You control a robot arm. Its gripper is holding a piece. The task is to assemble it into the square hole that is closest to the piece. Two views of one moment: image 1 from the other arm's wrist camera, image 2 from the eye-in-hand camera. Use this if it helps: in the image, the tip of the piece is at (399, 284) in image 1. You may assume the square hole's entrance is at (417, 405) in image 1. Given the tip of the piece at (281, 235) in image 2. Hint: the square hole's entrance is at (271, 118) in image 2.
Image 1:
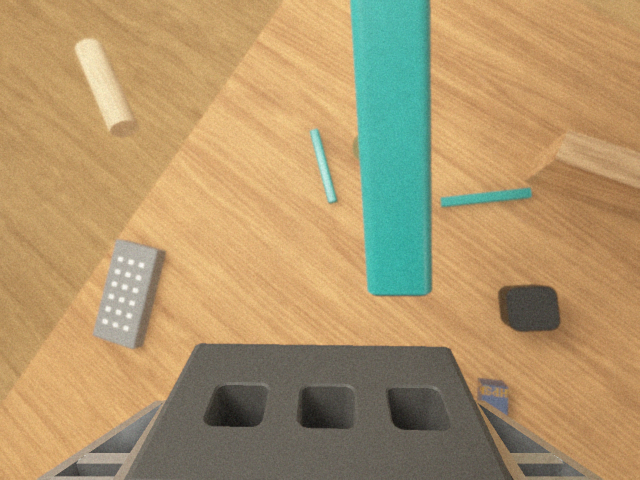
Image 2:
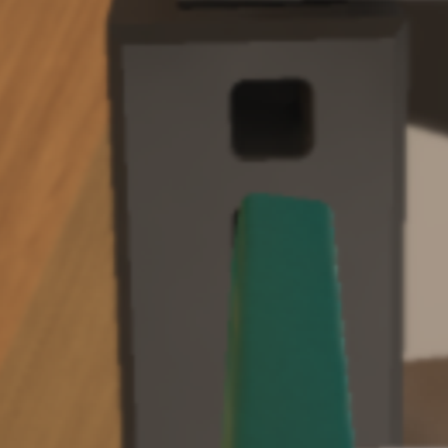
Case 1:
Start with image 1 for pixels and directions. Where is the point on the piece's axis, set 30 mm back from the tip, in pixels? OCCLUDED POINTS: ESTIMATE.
(390, 27)
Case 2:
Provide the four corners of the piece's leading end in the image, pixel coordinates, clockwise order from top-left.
(373, 274), (424, 273), (429, 296), (370, 296)
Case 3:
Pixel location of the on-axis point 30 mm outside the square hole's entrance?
(440, 209)
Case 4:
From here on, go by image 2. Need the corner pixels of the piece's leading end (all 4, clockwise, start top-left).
(247, 193), (328, 204), (315, 275), (235, 265)
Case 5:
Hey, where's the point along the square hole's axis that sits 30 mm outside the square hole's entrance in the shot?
(295, 237)
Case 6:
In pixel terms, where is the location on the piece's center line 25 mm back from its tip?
(284, 410)
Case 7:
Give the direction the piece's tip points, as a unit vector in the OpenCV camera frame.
[-0.03, -0.31, 0.95]
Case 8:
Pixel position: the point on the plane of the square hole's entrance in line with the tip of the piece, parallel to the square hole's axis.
(267, 157)
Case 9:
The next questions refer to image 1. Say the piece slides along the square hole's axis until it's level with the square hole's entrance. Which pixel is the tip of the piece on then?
(389, 403)
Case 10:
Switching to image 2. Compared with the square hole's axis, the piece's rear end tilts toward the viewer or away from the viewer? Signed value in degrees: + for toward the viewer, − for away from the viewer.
-4.6
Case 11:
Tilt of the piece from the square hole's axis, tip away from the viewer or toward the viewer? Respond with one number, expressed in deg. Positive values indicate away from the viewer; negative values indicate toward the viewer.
-4.6
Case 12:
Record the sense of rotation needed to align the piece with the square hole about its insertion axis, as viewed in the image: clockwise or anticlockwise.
anticlockwise
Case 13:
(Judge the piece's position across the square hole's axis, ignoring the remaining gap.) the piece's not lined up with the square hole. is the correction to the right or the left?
to the right
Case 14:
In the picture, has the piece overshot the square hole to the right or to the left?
It has overshot to the left.
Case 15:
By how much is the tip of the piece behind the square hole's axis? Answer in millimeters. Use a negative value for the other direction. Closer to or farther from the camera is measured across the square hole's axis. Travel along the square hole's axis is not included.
4
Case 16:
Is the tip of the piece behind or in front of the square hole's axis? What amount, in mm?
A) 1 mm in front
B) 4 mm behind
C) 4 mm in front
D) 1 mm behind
B
